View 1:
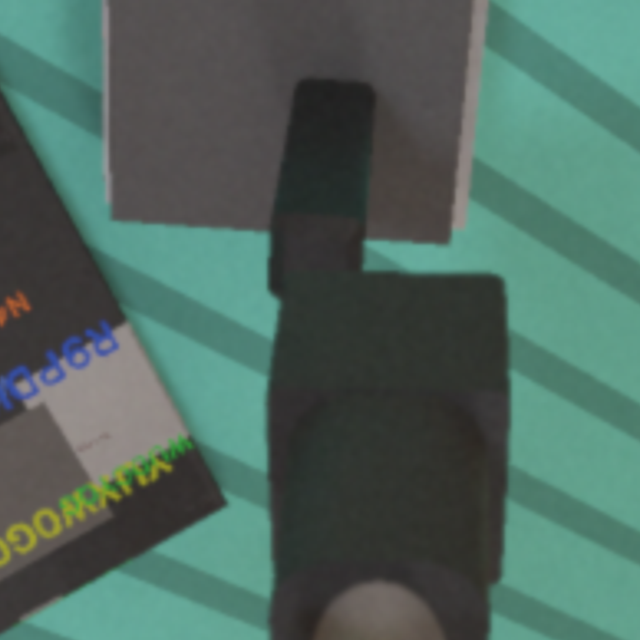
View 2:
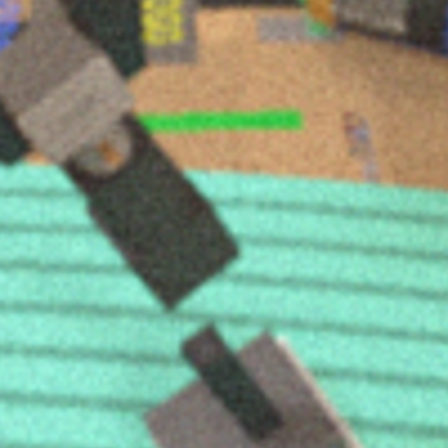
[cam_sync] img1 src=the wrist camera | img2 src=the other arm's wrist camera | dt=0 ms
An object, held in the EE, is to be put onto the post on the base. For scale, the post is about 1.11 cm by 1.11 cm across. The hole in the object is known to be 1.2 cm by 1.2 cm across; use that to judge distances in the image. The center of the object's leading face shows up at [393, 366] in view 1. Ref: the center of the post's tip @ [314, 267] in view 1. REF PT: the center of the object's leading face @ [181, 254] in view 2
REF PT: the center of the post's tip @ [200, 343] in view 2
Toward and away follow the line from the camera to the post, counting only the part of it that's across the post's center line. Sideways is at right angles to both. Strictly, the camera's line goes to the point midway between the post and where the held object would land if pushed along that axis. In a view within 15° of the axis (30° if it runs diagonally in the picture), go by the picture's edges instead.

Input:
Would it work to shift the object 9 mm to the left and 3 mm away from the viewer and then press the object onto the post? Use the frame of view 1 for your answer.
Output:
Not yet. Tilt the object's tail end 5° toward the viewer, pivoting on its leading end. Twist it 4° clockwise, as seen from its tail end. Then make that move, and guide it straight on.
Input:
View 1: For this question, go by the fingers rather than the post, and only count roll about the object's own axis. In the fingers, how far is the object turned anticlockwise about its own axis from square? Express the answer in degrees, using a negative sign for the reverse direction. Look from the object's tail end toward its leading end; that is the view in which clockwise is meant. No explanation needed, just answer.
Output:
0
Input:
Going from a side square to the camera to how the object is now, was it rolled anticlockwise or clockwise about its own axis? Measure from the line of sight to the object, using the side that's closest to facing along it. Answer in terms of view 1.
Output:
anticlockwise
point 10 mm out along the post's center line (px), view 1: [310, 304]
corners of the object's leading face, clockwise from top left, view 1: [281, 267], [507, 271], [498, 458], [287, 455]
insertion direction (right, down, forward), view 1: [0.03, -0.56, 0.83]
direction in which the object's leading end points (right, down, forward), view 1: [0.04, -0.63, 0.78]
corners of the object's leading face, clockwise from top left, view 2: [120, 254], [194, 196], [245, 254], [168, 315]
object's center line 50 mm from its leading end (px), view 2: [91, 133]
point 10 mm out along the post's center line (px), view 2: [185, 324]
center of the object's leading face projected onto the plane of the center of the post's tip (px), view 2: [225, 315]
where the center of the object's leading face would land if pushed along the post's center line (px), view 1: [398, 250]
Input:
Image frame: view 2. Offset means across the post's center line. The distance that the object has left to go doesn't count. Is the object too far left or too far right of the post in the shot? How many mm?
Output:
Right, 10 mm
